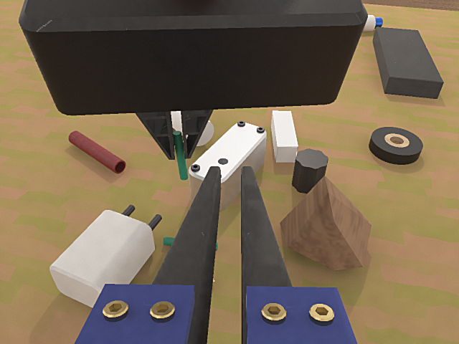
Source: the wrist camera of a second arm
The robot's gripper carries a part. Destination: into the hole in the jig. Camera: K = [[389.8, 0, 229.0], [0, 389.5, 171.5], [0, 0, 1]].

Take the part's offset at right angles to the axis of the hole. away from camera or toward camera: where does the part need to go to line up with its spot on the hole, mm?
away from camera, 16.1 mm
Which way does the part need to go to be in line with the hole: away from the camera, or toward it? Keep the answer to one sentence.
It needs to go away from the camera.
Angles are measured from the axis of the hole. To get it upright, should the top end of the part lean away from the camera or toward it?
toward
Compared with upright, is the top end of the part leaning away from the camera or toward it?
away
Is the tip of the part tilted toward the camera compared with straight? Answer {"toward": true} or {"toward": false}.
{"toward": true}
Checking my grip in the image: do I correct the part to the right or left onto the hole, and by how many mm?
Right, 24.5 mm
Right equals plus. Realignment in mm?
24.5 mm
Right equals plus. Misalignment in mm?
-24.5 mm
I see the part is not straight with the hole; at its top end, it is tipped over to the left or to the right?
It is tipped to the left.
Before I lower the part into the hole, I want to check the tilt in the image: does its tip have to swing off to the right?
No
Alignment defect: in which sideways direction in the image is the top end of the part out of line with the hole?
Left
